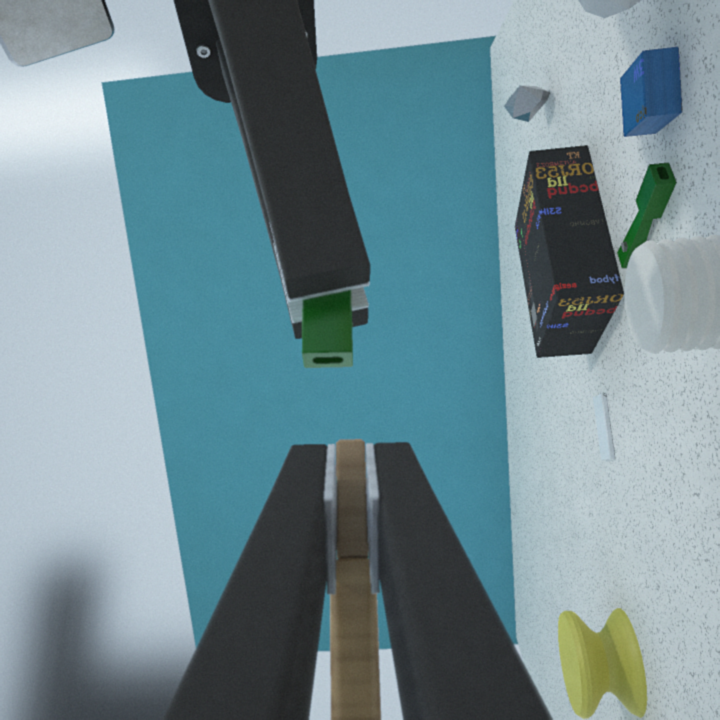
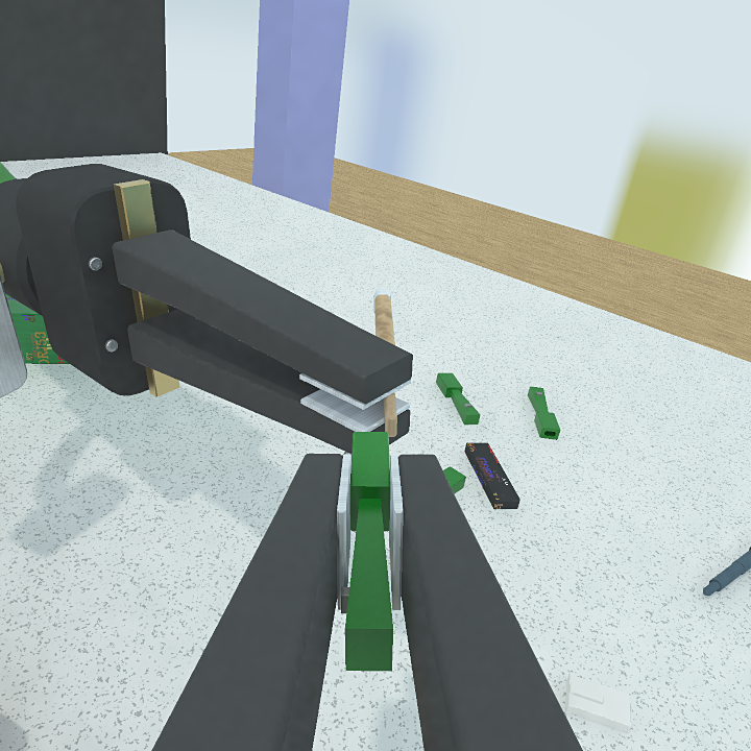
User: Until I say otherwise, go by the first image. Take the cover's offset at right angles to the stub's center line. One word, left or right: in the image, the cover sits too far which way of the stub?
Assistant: left
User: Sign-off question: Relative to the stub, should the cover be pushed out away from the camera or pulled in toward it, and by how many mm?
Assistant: Out away from the camera, 5.9 mm
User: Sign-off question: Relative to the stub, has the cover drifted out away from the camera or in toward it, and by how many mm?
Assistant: In toward the camera, 5.9 mm
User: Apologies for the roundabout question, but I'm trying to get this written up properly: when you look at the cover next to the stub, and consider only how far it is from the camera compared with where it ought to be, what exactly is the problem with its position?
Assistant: It's too close to the camera
